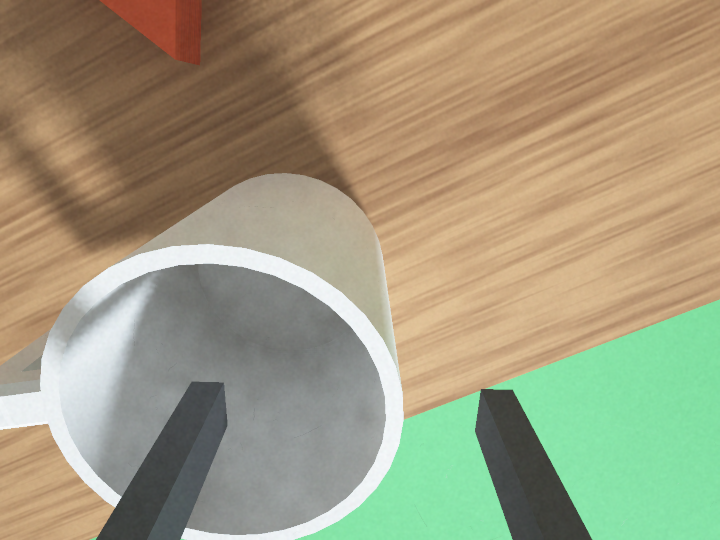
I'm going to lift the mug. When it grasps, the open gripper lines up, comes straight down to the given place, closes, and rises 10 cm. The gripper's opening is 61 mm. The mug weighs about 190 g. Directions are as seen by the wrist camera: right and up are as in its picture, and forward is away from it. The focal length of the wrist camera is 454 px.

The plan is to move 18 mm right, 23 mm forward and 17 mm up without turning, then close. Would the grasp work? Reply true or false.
true

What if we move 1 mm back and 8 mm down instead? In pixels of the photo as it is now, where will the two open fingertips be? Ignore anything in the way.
(224, 437) and (478, 443)

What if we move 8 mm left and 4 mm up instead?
(192, 384) and (443, 390)

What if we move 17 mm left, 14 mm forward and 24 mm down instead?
(179, 475) and (402, 480)

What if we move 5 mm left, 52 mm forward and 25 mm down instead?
(255, 430) and (426, 434)

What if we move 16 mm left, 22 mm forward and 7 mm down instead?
(195, 404) and (404, 409)

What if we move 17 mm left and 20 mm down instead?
(155, 484) and (406, 490)

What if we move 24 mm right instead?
(326, 402) and (576, 408)

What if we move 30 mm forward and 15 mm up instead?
(254, 326) and (452, 331)
